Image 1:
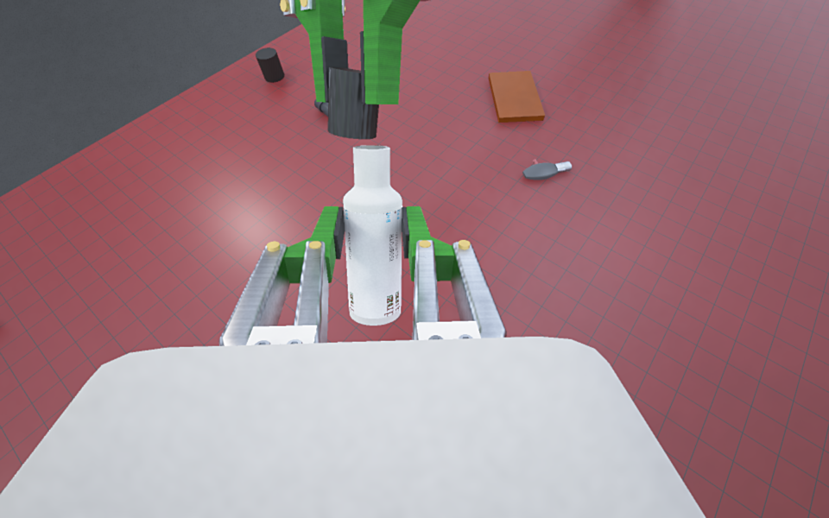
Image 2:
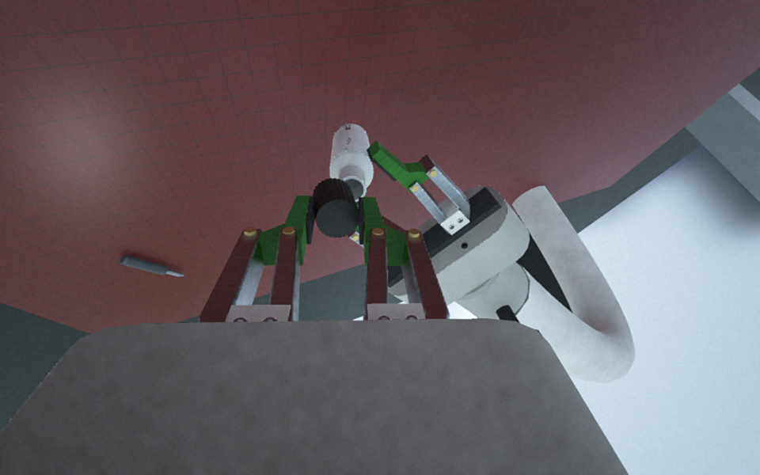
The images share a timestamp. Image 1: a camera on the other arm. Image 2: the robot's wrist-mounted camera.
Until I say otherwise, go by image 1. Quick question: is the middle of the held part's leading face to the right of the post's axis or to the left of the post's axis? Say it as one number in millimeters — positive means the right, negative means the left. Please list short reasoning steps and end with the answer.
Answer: Leading end at (352, 133), post at (371, 147)
Gap along the axis ≈ 5.0 mm
Pushed straight on, it lands at (352, 145)
Its miss has a component of 18.7 px to the left
Scale that way ≈ 2.28 px/mm
Offset = 18.7 / 2.28 = 8.2 mm
=> -8.2

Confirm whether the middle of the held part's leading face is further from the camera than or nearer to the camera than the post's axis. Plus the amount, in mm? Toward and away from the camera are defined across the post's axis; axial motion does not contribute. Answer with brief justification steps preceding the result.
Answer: Image 1: leading end at (352, 133), post at (371, 147)
Image 2: leading end at (332, 196), post at (352, 189)
Let g be the gap along the axis, d the offset away from image 1's camera, and s the offset to the right in image 1
s ≈ -8.2 mm
In image 1 it looks 5.7 mm out along the axis: 0.99 g + 0.12 d = 5.7
In image 2 it looks -10.6 mm across the axis (right is positive): -0.73 d + 0.68 s = -10.6
Solving: g = 4.9 mm, d = 6.9 mm
=> 6.9 mm further

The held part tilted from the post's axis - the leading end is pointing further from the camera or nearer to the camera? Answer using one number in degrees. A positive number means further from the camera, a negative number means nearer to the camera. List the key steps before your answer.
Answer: If it were straight, the held part would be seen about 85° from end-on
It's seen about 79° from end-on
Its rear end leans 85 - 79 = 6° nearer to the camera, so its leading end points further from the camera
=> +6
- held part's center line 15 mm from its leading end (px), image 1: (354, 97)
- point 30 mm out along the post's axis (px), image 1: (369, 70)
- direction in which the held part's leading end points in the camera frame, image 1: [-0.14, 0.87, 0.47]
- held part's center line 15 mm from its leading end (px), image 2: (335, 209)
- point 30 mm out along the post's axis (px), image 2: (352, 217)
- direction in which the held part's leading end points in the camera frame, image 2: [-0.22, -0.54, 0.81]
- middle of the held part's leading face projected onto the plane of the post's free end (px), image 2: (332, 192)

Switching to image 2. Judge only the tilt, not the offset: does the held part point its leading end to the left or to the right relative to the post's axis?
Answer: left

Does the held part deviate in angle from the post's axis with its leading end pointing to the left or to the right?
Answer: left
